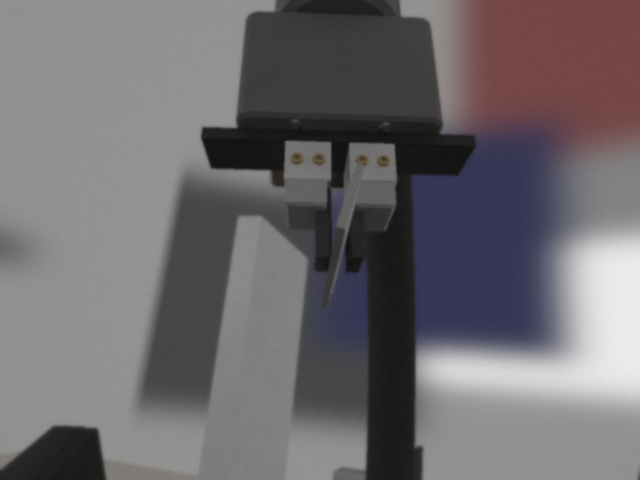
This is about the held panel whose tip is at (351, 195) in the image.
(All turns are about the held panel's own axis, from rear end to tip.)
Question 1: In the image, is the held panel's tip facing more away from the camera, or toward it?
toward
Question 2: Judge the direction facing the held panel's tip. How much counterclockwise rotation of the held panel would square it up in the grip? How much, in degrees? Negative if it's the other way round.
16
